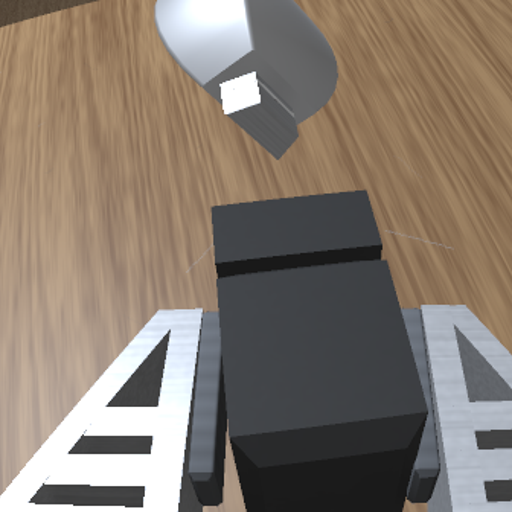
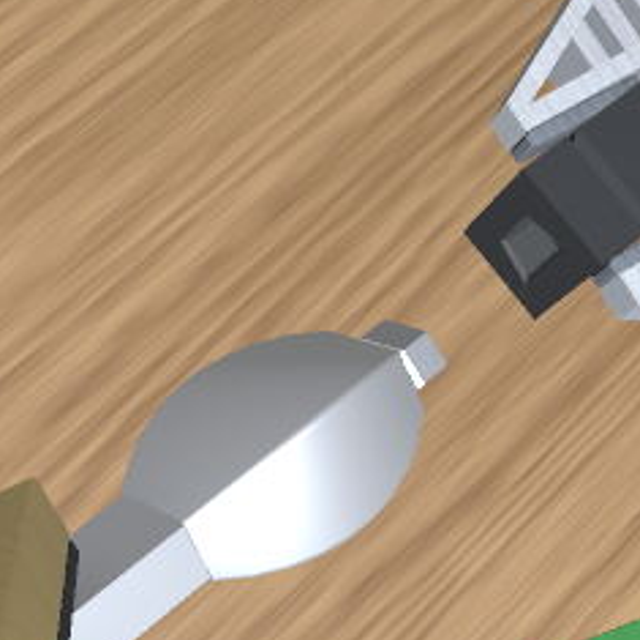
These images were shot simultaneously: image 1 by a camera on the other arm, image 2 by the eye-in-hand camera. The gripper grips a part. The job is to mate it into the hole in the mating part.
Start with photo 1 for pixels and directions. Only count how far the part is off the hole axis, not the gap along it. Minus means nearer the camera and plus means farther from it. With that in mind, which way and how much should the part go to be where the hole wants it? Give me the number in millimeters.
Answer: +3.1 mm
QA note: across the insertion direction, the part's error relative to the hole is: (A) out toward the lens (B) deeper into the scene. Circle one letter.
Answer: A
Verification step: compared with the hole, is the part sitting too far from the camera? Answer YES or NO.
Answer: NO
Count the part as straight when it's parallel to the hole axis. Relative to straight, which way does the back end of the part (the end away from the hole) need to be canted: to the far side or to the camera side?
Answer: Far side
